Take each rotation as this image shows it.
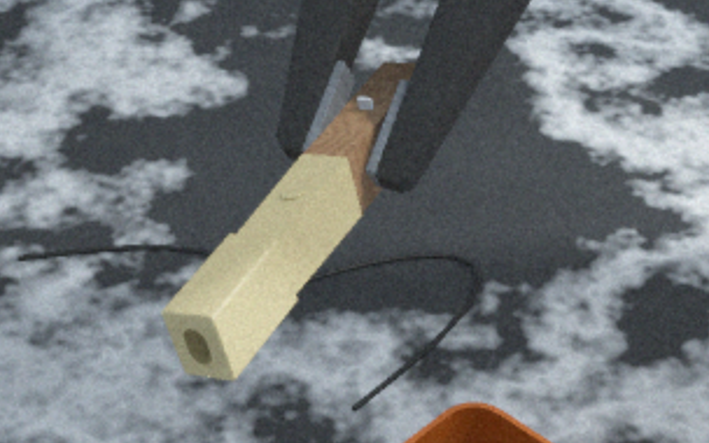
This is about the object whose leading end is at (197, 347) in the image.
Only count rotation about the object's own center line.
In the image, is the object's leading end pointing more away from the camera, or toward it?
Toward
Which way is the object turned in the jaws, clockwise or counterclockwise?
Counterclockwise
